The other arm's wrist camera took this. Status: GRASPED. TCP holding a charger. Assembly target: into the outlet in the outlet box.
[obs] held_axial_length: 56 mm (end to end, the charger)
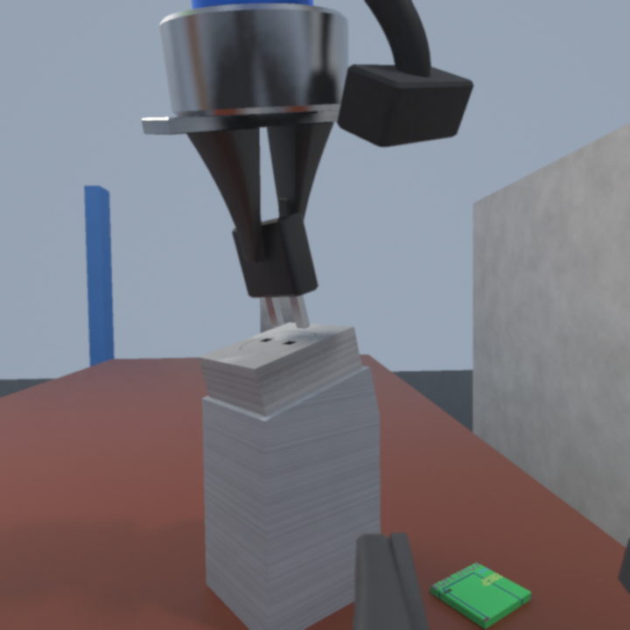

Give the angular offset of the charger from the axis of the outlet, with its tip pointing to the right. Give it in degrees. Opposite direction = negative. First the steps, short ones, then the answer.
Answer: Tip at (290, 326)
50 mm back along its center line: (267, 233)
If it were straight, that would be at (269, 233)
The difference has a component of 1.5 px to the left
At about 1.97 px/mm, that's 1.5 / 1.97 = 0.8 mm
Its back end leans asin(0.8 / 50) = 1° that way, so its tip points to the right
So: 1
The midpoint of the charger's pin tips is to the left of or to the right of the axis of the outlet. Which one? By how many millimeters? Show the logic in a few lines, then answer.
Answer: Tip at (290, 326), outlet at (277, 341)
Gap along the axis ≈ 6.0 mm
Pushed straight in, it lands at (293, 337)
Its miss has a component of 16.1 px to the right
Scale that way ≈ 1.89 px/mm
Offset = 16.1 / 1.89 = 8.5 mm
So: 8.5 mm right
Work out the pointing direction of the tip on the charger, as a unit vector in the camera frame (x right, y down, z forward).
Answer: [0.22, 0.95, 0.21]
